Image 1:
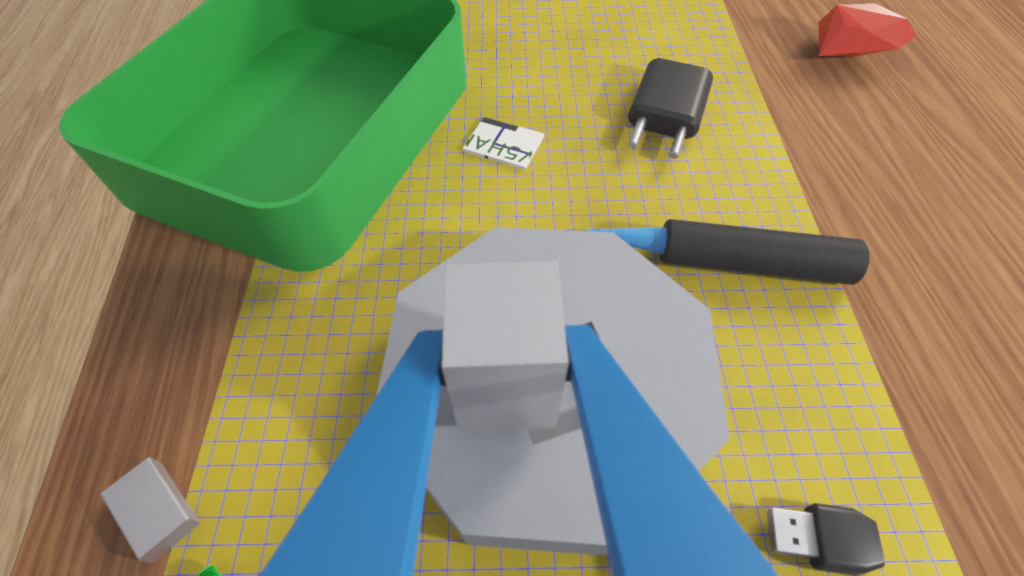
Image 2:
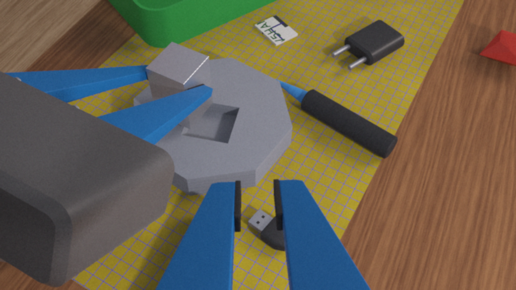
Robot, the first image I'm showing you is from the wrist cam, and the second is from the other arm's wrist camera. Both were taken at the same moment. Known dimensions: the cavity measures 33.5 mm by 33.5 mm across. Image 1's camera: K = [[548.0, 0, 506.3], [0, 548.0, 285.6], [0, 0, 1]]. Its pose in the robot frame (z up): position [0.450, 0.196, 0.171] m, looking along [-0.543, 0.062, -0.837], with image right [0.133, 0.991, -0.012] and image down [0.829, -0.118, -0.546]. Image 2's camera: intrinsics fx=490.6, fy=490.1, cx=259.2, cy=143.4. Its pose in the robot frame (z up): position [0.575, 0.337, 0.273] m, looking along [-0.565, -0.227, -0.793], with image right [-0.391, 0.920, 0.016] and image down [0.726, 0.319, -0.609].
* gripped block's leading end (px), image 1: [505, 383]
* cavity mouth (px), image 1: [564, 378]
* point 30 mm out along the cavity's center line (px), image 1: [572, 334]
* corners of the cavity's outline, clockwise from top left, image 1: [498, 349], [591, 321], [634, 410], [532, 445]
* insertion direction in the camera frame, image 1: [0.01, 0.55, 0.84]
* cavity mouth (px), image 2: [210, 120]
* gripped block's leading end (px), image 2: [184, 108]
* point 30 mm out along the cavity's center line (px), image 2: [208, 91]
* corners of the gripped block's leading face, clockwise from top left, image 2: [179, 88], [212, 102], [190, 129], [156, 114]
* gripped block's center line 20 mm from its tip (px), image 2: [181, 88]
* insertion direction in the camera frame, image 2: [-0.02, 0.61, 0.79]
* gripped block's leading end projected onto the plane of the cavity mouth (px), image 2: [185, 114]
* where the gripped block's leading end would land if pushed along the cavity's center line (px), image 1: [506, 392]
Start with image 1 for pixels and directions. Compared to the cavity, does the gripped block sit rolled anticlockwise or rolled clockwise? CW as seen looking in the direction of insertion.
clockwise
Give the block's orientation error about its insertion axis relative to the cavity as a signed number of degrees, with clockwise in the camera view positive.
16°
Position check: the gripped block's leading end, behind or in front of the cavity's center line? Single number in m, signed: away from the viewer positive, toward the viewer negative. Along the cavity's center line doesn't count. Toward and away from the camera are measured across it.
-0.0062
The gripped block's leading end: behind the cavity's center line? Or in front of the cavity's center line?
in front
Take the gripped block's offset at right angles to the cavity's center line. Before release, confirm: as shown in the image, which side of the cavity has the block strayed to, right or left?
Left
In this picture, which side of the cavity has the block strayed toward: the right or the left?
It has strayed toward the left.
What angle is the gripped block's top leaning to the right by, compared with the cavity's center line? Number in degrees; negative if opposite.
0
